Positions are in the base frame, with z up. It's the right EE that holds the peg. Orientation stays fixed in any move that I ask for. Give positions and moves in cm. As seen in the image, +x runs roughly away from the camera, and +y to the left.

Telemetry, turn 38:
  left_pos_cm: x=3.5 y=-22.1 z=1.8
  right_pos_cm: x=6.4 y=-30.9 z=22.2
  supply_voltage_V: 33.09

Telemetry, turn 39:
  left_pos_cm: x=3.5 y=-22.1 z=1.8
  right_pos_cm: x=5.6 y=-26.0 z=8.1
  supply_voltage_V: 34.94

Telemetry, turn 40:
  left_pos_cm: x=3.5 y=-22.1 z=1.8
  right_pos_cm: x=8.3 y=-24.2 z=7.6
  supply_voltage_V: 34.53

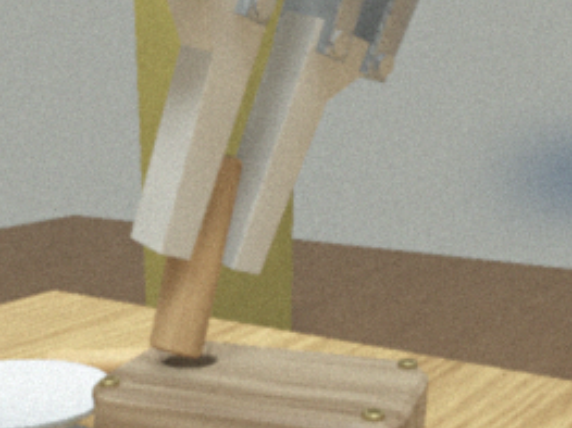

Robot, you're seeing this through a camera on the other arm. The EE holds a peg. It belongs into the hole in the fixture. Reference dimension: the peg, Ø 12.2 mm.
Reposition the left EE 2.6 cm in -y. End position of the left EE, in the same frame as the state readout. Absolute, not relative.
x=3.5 y=-24.7 z=1.8
